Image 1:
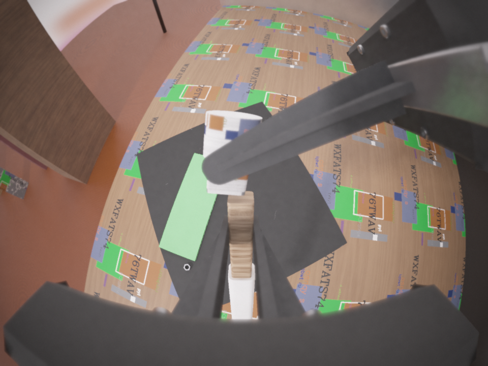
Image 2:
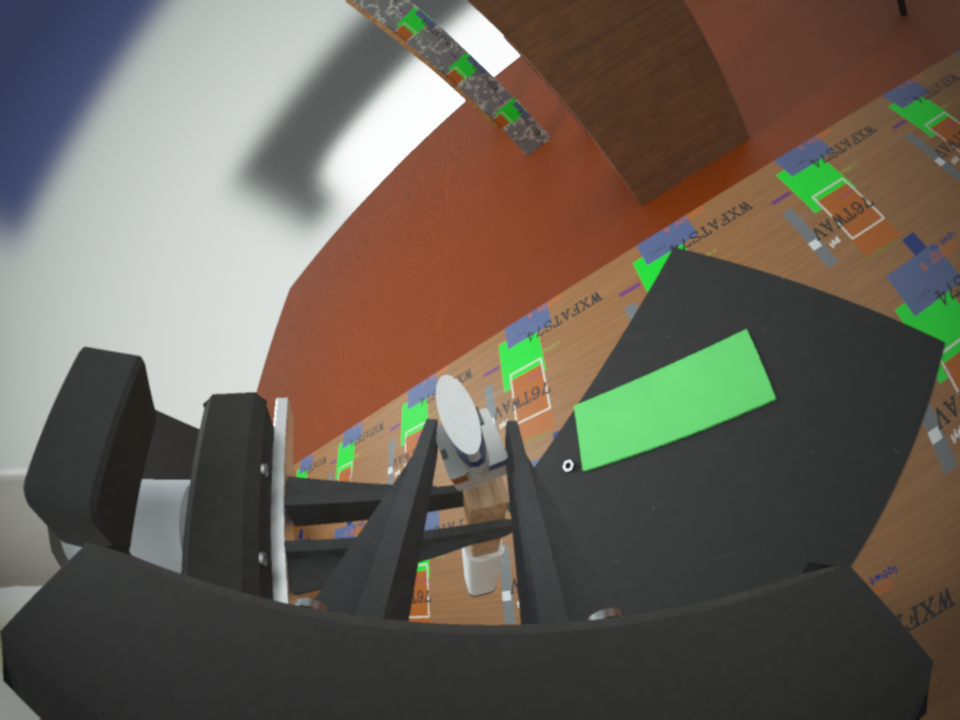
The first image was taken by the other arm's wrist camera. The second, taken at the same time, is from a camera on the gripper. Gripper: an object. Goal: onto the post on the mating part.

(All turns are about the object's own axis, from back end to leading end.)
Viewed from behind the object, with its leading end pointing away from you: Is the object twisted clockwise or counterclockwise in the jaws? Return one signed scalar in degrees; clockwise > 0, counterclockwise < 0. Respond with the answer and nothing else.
-21

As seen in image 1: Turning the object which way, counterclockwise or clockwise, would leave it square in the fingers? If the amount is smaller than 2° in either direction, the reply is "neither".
clockwise

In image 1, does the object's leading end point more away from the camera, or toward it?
away
